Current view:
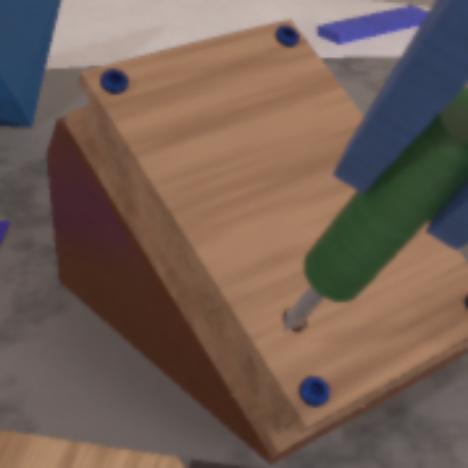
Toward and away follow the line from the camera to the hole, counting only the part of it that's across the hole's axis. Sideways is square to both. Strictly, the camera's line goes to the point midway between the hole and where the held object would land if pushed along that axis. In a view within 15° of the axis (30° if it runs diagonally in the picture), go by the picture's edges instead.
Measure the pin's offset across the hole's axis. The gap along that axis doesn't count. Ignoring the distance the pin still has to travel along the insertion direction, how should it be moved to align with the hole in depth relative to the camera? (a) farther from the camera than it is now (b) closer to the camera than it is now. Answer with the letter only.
a
